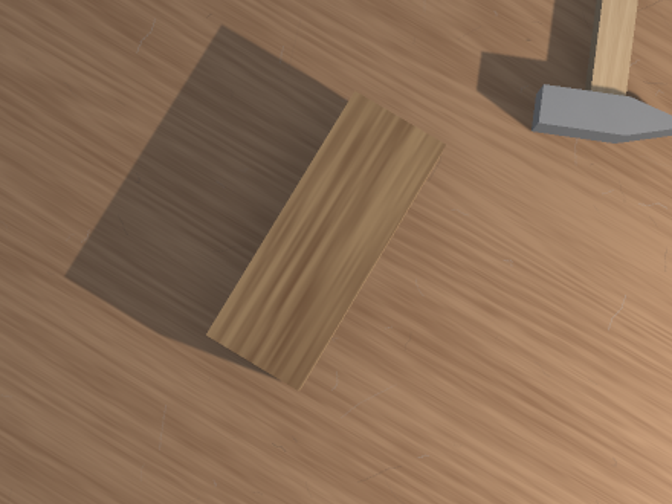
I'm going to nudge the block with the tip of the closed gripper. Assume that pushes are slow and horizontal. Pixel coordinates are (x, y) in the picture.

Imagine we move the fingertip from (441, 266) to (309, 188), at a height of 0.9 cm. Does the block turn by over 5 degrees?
Yes.
